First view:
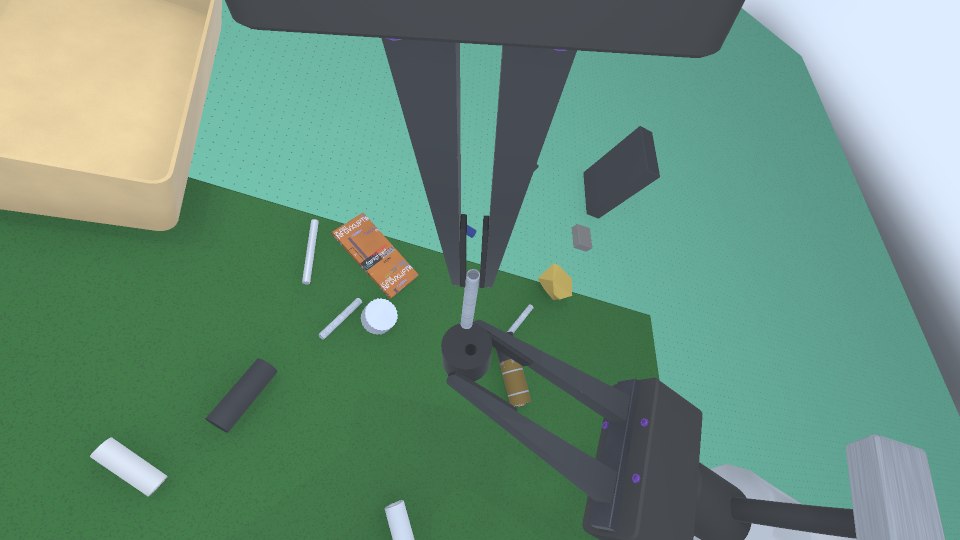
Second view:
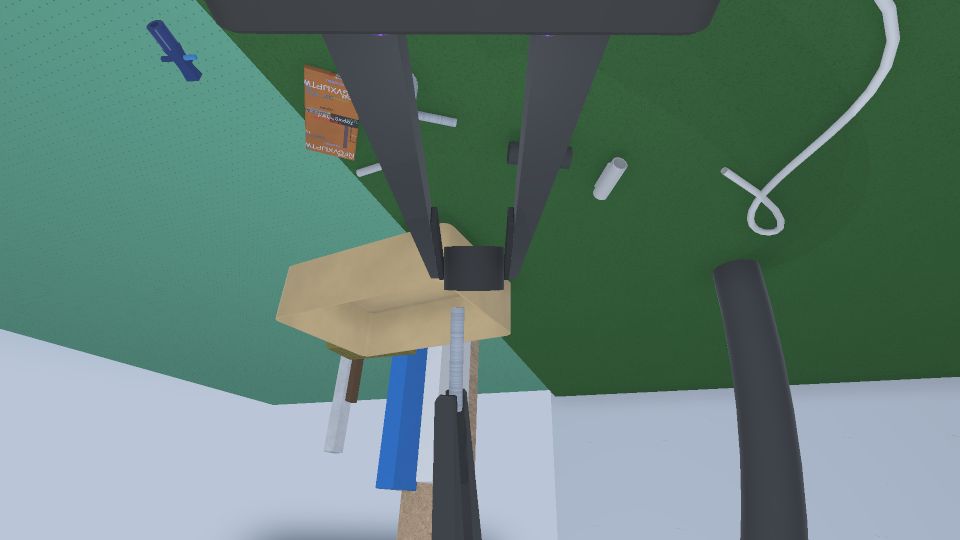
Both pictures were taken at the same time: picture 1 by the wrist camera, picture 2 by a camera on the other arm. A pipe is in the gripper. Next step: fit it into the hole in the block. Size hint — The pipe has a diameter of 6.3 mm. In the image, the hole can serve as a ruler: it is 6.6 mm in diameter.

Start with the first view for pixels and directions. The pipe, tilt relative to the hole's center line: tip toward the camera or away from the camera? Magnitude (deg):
0.0°
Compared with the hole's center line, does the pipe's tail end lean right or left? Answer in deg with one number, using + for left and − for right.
-3.3
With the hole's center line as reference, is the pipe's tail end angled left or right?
right
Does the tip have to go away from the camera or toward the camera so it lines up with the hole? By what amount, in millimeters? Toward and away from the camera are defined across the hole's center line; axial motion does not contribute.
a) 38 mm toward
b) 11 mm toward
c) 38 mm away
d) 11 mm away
b
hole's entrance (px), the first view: (470, 349)
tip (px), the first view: (466, 323)
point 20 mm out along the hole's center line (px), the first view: (471, 332)
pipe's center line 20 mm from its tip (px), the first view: (469, 304)
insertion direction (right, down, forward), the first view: [-0.04, 0.58, 0.81]
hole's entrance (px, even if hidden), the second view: (477, 289)
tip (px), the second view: (457, 307)
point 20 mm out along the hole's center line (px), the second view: (477, 334)
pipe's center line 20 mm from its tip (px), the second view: (456, 351)
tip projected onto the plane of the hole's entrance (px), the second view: (457, 289)
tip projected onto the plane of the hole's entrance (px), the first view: (466, 331)
